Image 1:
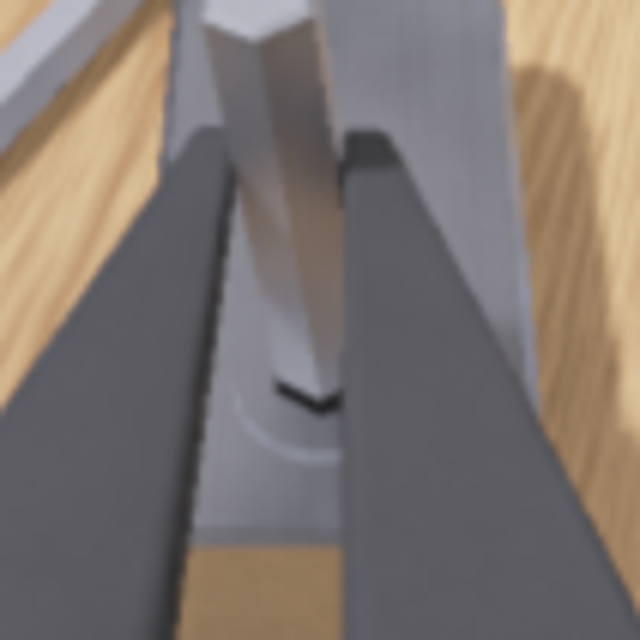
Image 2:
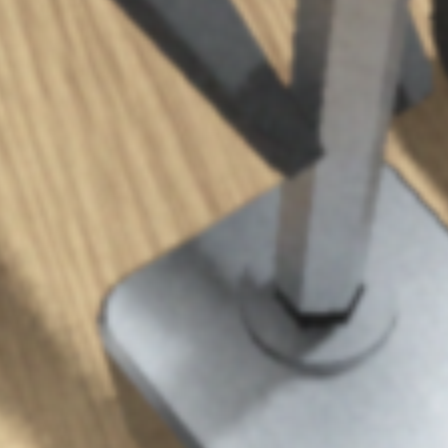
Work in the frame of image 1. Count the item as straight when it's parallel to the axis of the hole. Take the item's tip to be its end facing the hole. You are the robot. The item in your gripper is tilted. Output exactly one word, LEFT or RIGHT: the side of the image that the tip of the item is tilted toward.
RIGHT

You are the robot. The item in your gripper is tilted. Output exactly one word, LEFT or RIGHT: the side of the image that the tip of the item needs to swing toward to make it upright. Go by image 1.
LEFT
